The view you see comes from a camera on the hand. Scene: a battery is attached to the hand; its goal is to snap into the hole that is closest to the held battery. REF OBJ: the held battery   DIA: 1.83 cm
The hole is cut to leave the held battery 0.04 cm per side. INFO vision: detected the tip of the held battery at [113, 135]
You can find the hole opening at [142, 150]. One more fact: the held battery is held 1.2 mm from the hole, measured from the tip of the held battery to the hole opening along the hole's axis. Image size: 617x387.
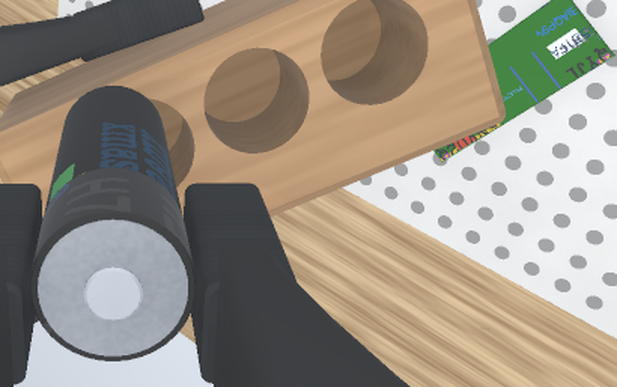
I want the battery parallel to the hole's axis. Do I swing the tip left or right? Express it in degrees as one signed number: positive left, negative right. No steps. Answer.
0
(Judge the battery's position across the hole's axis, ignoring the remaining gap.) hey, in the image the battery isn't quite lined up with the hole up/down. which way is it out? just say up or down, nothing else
up
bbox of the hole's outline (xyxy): [91, 98, 194, 200]
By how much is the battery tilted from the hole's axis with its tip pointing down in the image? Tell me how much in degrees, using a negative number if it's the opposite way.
-2
